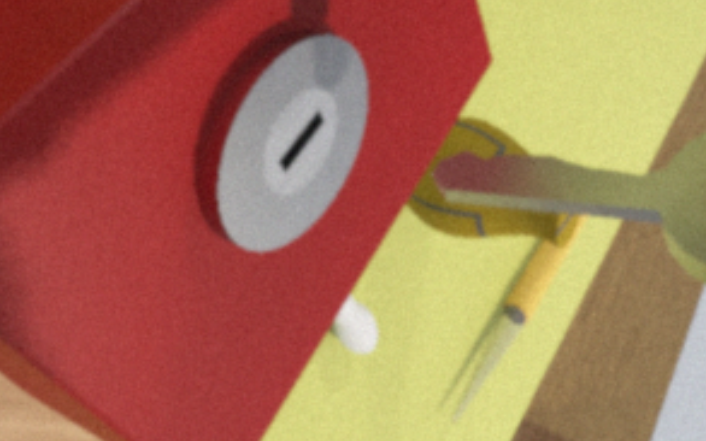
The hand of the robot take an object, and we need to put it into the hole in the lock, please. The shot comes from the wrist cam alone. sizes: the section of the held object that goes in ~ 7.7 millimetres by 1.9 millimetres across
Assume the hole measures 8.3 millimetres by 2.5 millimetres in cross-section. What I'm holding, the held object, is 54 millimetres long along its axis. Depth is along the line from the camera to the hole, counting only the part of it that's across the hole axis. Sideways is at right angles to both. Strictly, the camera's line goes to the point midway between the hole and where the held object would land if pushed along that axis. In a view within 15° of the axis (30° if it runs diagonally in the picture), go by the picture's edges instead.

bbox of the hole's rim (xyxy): [278, 109, 324, 173]
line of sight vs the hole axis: 55°
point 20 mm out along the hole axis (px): (433, 187)
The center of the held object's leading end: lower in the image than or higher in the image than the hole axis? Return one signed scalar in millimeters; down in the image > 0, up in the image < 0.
-1.9
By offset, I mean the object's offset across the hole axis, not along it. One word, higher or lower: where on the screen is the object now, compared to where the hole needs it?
higher
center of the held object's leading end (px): (438, 172)
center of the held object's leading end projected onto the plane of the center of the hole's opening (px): (340, 138)
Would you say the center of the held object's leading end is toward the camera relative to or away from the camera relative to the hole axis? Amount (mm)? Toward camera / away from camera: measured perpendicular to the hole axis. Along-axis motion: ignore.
8.2 mm away
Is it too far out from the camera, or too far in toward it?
Too far out from the camera, 8.2 mm.
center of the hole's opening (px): (302, 140)
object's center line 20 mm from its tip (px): (582, 184)
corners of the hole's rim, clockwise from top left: (318, 109), (324, 121), (285, 173), (278, 161)
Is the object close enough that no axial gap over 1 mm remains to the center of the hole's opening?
no
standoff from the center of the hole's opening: 16.0 mm
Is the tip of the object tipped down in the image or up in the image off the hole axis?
down
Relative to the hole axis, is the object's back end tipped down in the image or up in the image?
up
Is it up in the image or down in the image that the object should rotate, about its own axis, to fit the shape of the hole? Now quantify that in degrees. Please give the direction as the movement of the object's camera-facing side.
14° down
